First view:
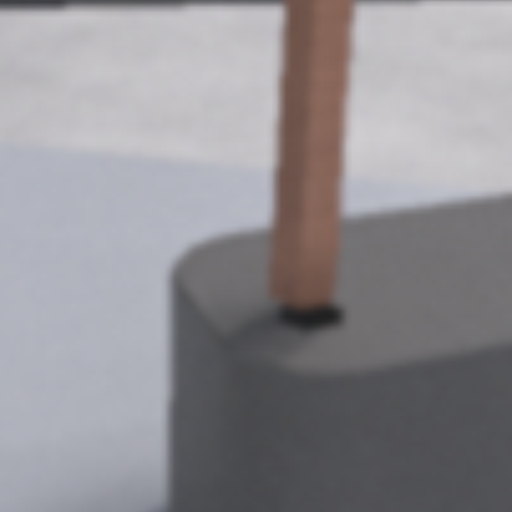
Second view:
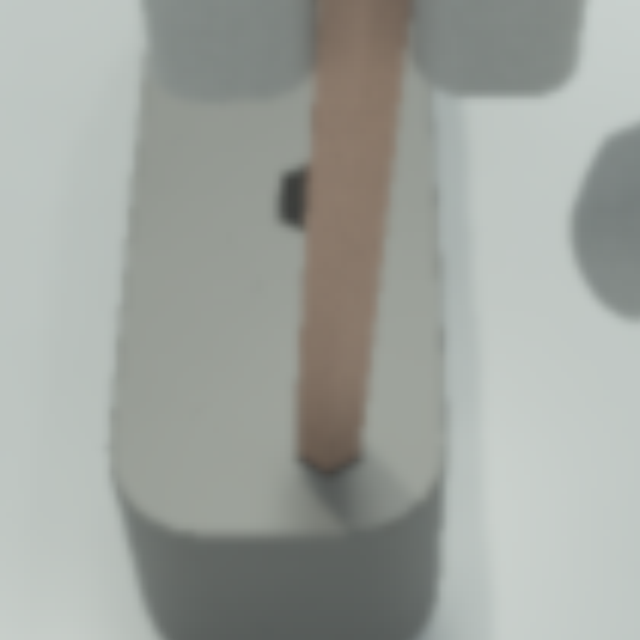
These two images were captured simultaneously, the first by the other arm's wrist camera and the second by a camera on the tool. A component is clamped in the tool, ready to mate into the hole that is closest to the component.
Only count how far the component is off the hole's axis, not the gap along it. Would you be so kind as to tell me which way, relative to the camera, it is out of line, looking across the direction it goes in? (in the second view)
Toward the camera
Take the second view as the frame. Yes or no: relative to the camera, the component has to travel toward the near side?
No
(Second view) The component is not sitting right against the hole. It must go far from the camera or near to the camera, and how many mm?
Far from the camera, by 1 mm.
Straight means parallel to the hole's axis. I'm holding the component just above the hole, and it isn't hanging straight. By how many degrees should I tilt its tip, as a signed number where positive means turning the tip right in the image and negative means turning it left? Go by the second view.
4°
